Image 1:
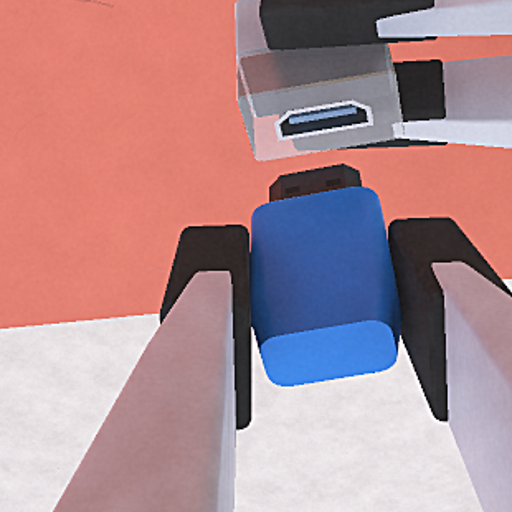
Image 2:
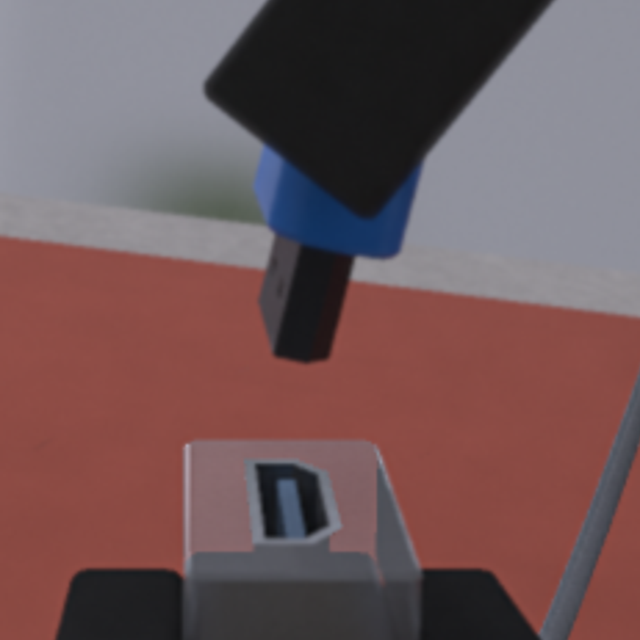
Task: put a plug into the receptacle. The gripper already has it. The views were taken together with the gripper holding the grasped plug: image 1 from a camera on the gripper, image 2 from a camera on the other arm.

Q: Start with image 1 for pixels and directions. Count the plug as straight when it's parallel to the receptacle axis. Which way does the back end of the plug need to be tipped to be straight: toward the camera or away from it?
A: The back end needs to be tipped away from the camera.

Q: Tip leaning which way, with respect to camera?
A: Away from the camera.

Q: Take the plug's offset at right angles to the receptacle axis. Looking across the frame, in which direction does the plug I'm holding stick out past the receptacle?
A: To the left.
